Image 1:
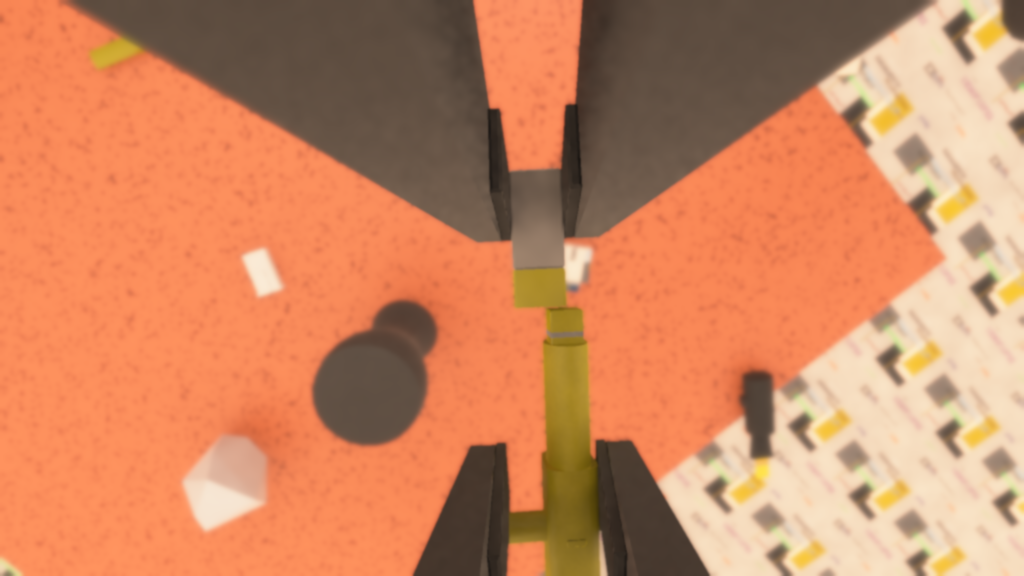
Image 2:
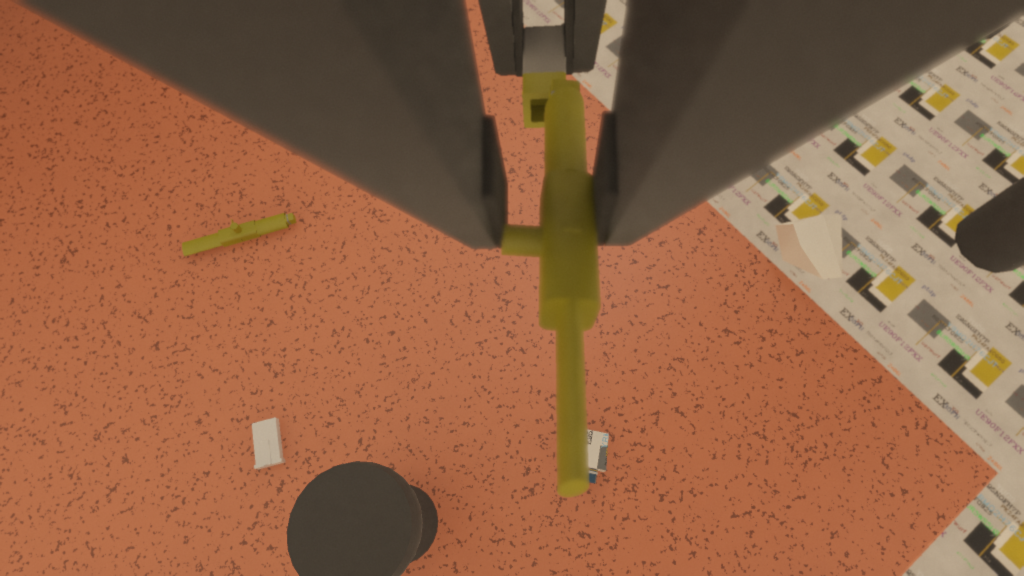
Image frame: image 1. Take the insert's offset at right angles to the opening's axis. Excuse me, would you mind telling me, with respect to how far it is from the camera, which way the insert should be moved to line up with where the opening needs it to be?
Farther from the camera

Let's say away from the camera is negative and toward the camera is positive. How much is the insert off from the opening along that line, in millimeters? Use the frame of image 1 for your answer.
+5 mm

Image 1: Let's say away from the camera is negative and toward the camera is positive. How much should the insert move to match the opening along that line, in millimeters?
-5 mm

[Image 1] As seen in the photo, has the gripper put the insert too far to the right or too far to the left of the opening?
It has put it too far to the right.

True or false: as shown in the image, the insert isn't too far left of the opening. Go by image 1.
True

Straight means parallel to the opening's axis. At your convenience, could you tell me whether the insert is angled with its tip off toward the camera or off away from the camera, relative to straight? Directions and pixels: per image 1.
Toward
